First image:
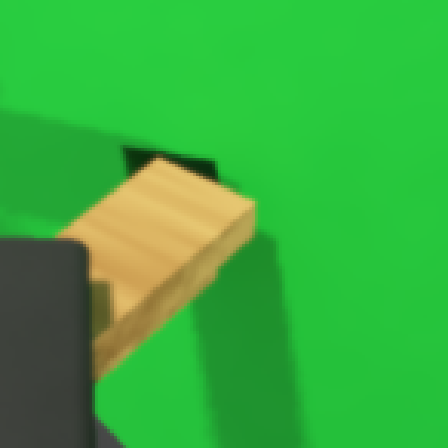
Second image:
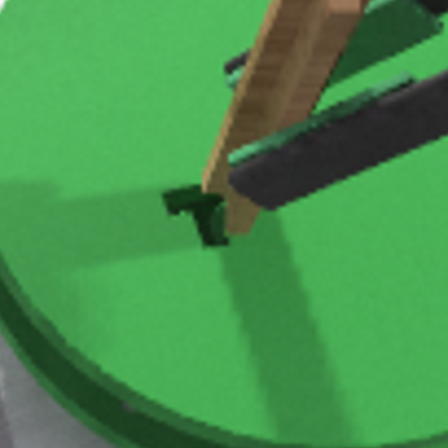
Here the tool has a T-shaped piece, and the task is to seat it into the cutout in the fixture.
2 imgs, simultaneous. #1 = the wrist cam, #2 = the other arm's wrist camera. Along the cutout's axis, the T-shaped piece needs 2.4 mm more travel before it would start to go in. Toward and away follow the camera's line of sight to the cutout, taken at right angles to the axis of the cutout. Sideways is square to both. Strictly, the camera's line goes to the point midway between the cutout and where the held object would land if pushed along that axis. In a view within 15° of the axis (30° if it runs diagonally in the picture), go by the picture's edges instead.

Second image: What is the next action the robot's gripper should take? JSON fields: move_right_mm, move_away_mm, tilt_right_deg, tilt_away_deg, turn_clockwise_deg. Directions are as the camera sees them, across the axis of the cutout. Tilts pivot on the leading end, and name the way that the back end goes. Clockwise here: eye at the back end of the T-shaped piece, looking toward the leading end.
{"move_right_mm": -4.7, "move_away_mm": -3.0, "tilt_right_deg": -2, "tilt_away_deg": 3, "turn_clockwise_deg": -17}
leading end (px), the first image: (203, 226)
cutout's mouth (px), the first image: (176, 208)
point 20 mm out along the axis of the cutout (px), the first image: (59, 291)
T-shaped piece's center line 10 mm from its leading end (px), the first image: (147, 273)
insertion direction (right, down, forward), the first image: [0.66, -0.39, 0.64]
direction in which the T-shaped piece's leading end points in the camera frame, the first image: [0.65, -0.44, 0.62]
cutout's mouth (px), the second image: (205, 215)
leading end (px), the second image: (237, 204)
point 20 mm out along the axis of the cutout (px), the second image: (225, 159)
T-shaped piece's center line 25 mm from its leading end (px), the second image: (268, 137)
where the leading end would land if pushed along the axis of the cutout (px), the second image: (234, 210)
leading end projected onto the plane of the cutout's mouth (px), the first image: (216, 217)
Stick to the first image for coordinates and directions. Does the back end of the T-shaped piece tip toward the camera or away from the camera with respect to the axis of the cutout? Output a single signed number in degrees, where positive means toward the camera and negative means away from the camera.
-2
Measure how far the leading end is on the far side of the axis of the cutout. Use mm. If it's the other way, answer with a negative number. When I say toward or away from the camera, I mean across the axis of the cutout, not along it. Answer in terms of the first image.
-4.4
